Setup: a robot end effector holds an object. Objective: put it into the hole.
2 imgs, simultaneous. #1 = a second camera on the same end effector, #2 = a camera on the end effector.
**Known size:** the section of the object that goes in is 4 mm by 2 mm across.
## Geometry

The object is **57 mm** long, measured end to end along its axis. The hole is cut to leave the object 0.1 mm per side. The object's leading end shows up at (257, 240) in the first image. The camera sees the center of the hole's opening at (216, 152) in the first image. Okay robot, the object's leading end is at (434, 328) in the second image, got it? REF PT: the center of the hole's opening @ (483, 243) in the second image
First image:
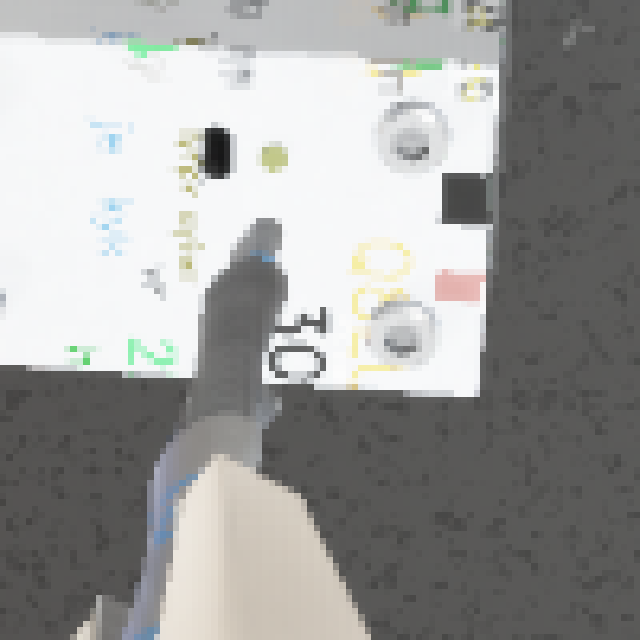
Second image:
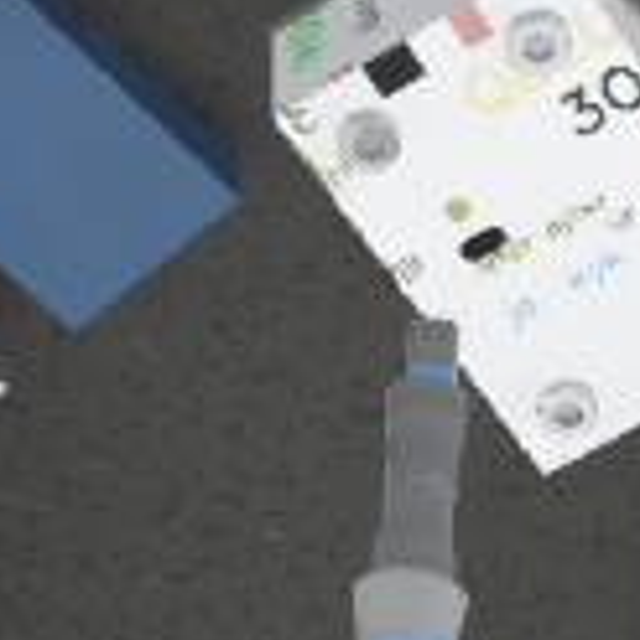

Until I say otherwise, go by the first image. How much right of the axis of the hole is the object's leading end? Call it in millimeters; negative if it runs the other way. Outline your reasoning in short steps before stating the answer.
Tip at (257, 240), hole at (216, 152)
Gap along the axis ≈ 16.3 mm
Pushed straight in, it lands at (281, 119)
Its miss has a component of 56.7 px right
Scale that way ≈ 14.58 px/mm
Offset = 56.7 / 14.58 = 3.9 mm
Final answer: 3.9

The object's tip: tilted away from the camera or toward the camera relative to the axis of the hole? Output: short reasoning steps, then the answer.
If it were straight, the object would be seen about 31° from end-on
It's seen about 24° from end-on
Its back end leans 31 - 24 = 7° toward the camera, so its tip points away from the camera
Final answer: away

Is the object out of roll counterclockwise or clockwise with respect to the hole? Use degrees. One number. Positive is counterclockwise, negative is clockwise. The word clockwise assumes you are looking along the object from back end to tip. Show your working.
Across its tip, its midline runs from (245, 230) to (269, 249)
Matched to the hole, that would run from (241, 239) to (273, 240)
So it's rolled about 38° clockwise
Final answer: -38

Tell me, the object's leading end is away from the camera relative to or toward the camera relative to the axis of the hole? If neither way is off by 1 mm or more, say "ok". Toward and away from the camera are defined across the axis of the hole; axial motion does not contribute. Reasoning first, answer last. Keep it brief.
The first image: tip at (257, 240), hole at (216, 152)
The second image: tip at (434, 328), hole at (483, 243)
Let g be the gap along the axis, d the offset away from the first image's camera, and s the offset to the right in the first image
s ≈ 3.9 mm
In the first image it looks 4.8 mm out along the axis: 0.49 g + 0.87 d - 0.01 s = 4.8
In the second image it looks 6.0 mm out along the axis: 0.51 g - 0.23 d - 0.83 s = 6.0
Solving: g = 16.4 mm, d = -3.7 mm
Final answer: toward
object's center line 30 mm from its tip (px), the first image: (209, 454)
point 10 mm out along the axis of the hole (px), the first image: (200, 225)
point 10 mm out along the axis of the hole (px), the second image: (491, 308)
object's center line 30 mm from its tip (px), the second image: (411, 582)
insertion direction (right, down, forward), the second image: [-0.05, -0.61, 0.79]
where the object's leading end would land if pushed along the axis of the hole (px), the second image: (424, 221)

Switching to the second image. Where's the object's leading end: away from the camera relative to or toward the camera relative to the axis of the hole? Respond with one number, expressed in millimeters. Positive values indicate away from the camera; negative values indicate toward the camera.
-2.7

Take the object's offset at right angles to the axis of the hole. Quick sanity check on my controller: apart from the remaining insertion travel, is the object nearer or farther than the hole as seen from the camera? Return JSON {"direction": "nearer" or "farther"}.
{"direction": "nearer"}
